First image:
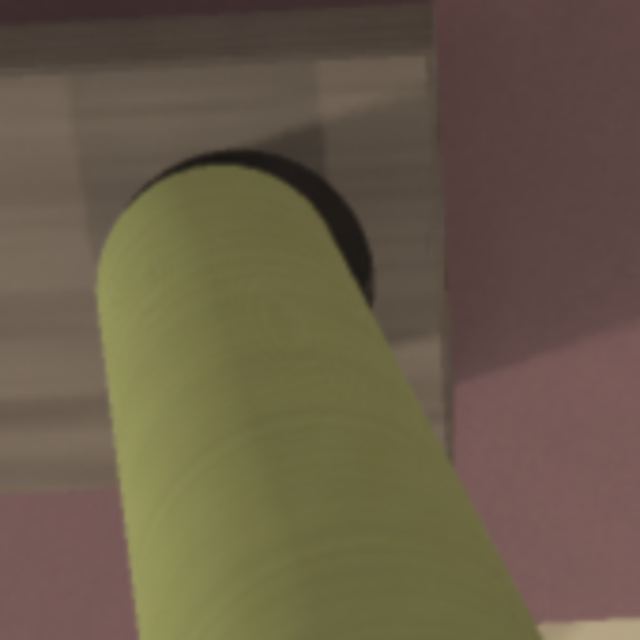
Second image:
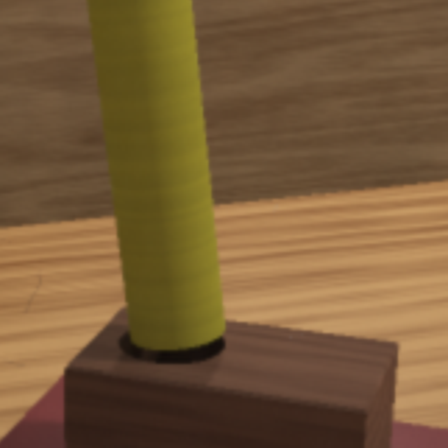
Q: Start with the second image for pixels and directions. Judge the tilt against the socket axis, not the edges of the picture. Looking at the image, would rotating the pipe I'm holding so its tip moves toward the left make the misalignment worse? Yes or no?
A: No
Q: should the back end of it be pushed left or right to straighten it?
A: right
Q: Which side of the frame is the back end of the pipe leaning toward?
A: Left
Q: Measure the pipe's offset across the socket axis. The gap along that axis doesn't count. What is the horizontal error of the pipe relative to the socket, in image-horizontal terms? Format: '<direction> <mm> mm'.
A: right 1.1 mm
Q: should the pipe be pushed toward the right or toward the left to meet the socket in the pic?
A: toward the left
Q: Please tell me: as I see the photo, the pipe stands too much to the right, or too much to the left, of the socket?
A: Too much to the right
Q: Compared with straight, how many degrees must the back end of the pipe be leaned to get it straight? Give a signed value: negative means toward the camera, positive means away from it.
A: -2°
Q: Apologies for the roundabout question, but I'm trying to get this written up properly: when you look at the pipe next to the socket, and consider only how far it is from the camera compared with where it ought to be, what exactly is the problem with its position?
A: It's too close to the camera
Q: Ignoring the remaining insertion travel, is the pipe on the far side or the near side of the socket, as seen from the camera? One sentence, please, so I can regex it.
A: It is on the near side.
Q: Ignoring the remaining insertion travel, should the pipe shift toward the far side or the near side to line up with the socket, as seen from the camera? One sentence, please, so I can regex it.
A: It should shift toward the far side.
